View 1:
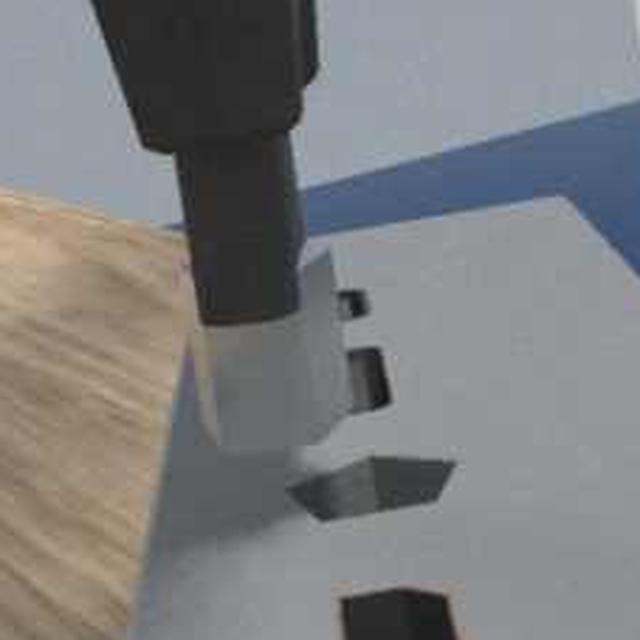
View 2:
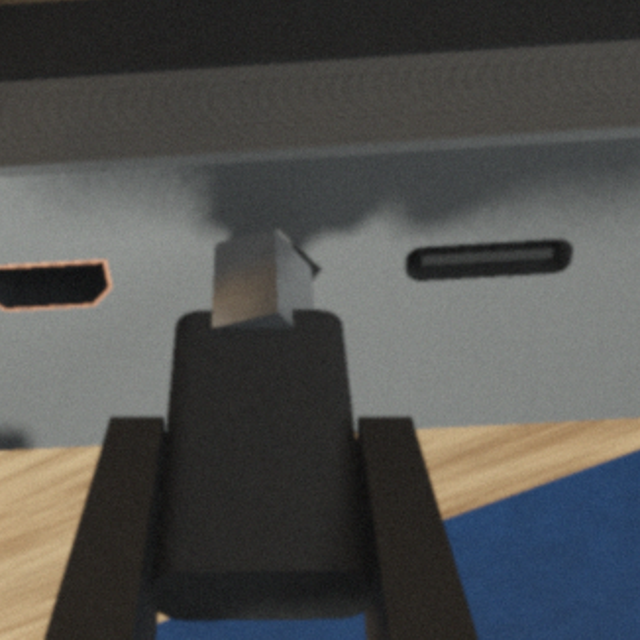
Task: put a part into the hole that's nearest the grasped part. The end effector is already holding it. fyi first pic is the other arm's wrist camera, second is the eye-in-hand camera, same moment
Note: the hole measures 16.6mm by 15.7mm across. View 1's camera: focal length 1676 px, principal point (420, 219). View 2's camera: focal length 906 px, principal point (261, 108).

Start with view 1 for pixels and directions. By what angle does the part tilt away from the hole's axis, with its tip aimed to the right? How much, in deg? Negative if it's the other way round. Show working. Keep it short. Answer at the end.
Tip at (277, 429)
20 mm back along its center line: (245, 218)
If it were straight, that would be at (239, 219)
The difference has a component of 6.7 px to the right
At about 11.18 px/mm, that's 6.7 / 11.18 = 0.6 mm
Its tail end leans asin(0.6 / 20) = 2° that way, so its tip points to the left
=> -2

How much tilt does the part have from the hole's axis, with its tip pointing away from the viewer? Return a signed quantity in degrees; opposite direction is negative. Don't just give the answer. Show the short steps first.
Tip at (277, 429)
20 mm back along its center line: (245, 218)
If it were straight, that would be at (239, 219)
The difference has a component of 0.2 px away from the viewer
At about 2.13 px/mm, that's 0.2 / 2.13 = 0.1 mm
Its tail end leans asin(0.1 / 20) = 0° that way
=> 0

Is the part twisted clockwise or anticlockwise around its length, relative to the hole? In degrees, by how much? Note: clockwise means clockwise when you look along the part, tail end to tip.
Clockwise, 4°

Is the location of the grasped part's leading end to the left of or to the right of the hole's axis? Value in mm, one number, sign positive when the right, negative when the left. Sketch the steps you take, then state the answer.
Tip at (277, 429), hole at (374, 483)
Gap along the axis ≈ 7.1 mm
Pushed straight in, it lands at (290, 500)
Its miss has a component of 85.2 px to the left
Scale that way ≈ 10.74 px/mm
Offset = 85.2 / 10.74 = 7.9 mm
=> -7.9

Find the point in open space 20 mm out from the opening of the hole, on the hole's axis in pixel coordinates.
(339, 279)

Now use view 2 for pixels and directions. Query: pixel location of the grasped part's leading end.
(258, 264)

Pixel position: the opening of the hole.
(264, 273)

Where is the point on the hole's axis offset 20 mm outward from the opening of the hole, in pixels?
(265, 374)

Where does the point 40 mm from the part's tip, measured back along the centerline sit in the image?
(261, 529)

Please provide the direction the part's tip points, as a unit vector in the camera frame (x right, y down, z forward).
[-0.01, -0.55, 0.84]

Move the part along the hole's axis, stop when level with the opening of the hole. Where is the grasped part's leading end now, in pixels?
(258, 233)
